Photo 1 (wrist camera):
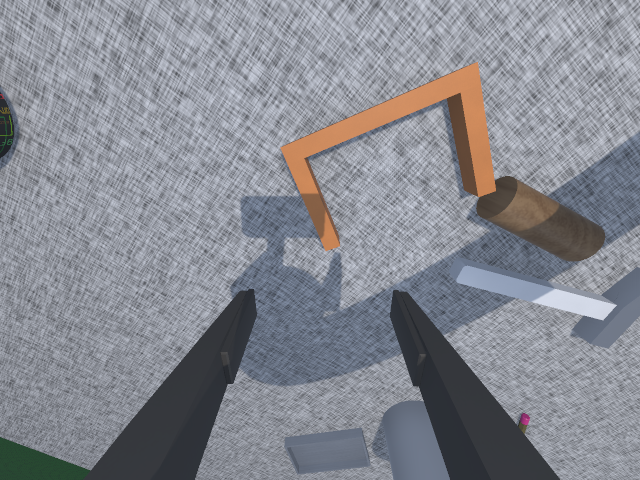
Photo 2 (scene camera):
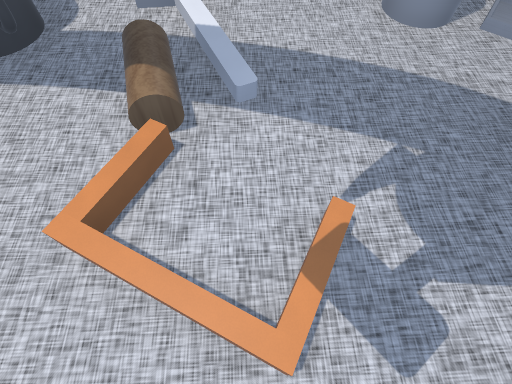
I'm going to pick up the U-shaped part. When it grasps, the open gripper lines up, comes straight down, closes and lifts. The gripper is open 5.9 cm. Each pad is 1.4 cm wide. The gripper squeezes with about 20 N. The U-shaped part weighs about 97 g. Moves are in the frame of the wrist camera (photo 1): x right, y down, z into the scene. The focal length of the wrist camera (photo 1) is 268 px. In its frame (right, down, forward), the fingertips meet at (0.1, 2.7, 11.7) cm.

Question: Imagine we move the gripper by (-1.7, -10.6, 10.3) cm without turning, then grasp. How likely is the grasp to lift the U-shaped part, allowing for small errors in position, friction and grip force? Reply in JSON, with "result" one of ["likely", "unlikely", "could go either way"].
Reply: {"result": "unlikely"}

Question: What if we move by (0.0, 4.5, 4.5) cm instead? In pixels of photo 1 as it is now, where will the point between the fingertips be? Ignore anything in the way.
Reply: (322, 359)

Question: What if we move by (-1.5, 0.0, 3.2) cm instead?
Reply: (295, 288)

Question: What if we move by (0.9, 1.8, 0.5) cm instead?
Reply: (342, 339)

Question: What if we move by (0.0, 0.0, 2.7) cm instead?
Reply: (322, 290)

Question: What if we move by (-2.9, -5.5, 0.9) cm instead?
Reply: (261, 180)

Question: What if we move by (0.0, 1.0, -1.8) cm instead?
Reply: (323, 342)

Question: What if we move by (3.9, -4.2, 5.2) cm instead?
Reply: (383, 215)

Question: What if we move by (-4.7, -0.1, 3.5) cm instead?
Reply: (239, 285)
